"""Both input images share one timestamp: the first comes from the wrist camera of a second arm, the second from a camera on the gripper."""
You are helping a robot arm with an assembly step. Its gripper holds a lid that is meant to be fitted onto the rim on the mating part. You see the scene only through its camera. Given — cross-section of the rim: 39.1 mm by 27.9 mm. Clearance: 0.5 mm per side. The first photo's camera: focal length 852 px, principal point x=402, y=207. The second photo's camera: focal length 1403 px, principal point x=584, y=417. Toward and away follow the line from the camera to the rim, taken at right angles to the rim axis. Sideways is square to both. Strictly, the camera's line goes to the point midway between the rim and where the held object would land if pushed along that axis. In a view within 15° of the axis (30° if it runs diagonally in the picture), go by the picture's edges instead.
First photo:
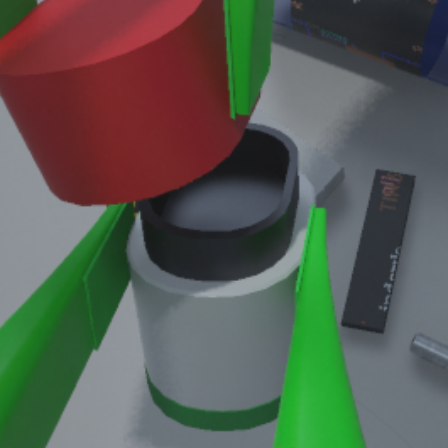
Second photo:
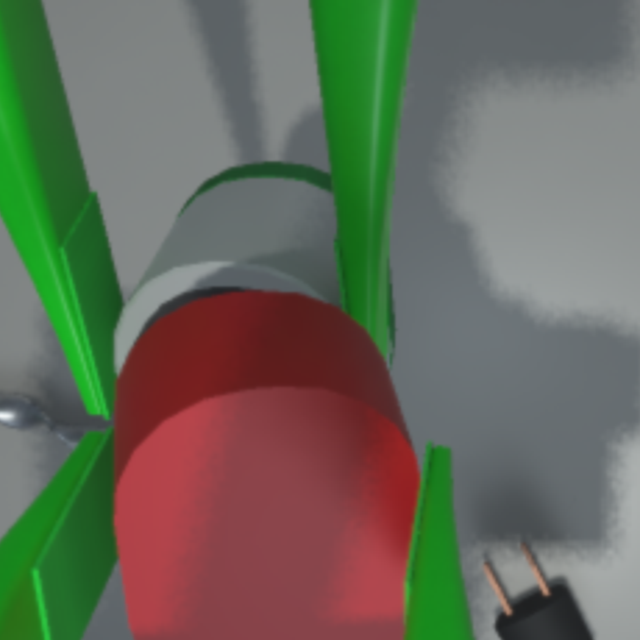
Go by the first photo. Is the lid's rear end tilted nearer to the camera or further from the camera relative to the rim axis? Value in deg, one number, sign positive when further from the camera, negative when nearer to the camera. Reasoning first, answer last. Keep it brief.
If it were straight, the lid would be seen about 58° from end-on
It's seen about 65° from end-on
Its rear end leans 65 - 58 = 7° further from the camera, so its leading end points nearer to the camera
Answer: 7

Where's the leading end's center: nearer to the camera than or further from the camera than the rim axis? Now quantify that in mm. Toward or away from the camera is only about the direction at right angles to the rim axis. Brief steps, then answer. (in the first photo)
The first photo: leading end at x=160, y=130, rim at x=222, y=174
The second photo: leading end at x=259, y=448, rim at x=228, y=445
Let g be the gap along the axis, d the offset away from the first photo's camera, and s the offset to the right in the first photo
s ≈ -10.2 mm
In the first photo it looks 8.3 mm out along the axis: 0.82 g + 0.58 d + 0.02 s = 8.3
In the second photo it looks 3.6 mm across the axis (right is positive): 0.65 d - 0.76 s = 3.6
Solving: g = 14.9 mm, d = -6.4 mm
Answer: 6.4 mm nearer

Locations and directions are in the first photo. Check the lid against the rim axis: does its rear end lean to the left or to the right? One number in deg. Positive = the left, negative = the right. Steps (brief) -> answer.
Leading end at x=160, y=130
20 mm back along its center line: x=116, y=25
If it were straight, that would be at x=147, y=25
The difference has a component of 31.4 px to the left
At about 6.48 px/mm, that's 31.4 / 6.48 = 4.8 mm
Its rear end leans asin(4.8 / 20) = 14° that way, so its leading end points to the right
Answer: 14

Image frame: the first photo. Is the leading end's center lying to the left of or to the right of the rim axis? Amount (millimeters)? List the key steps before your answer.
Leading end at x=160, y=130, rim at x=222, y=174
Gap along the axis ≈ 15.0 mm
Pushed straight on, it lands at x=169, y=199
Its miss has a component of 55.4 px to the left
Scale that way ≈ 5.43 px/mm
Offset = 55.4 / 5.43 = 10.2 mm
Answer: 10.2 mm left
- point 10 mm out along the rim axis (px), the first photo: x=219, y=131
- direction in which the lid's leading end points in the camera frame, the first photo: [0.19, 0.80, 0.56]
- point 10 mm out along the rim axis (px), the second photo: x=213, y=485
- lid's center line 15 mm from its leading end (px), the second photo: x=270, y=516
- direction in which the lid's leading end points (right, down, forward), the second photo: [-0.27, -0.52, 0.81]
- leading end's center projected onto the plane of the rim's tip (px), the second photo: x=279, y=389

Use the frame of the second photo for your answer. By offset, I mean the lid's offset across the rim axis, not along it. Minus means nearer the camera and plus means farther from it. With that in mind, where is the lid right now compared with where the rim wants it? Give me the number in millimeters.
-11.4 mm

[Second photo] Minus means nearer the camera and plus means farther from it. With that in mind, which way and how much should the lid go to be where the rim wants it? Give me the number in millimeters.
+11.4 mm
